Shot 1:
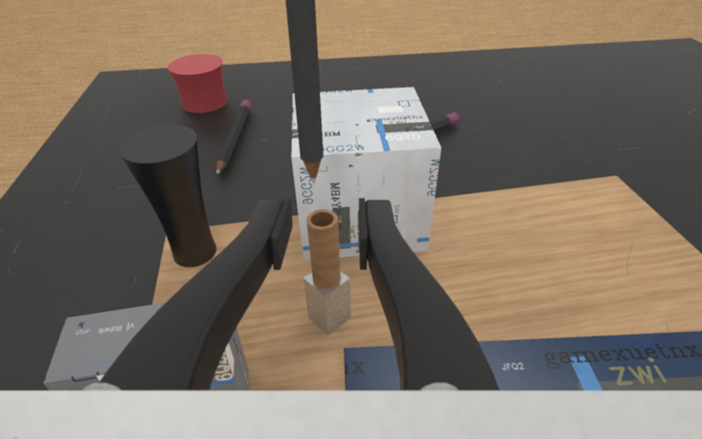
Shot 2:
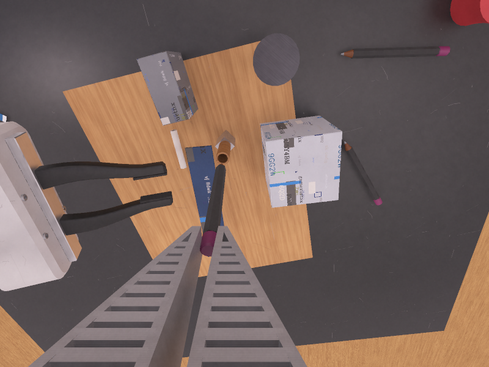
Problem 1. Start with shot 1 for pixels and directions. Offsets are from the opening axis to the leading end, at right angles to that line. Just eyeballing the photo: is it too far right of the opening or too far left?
It's too far left.
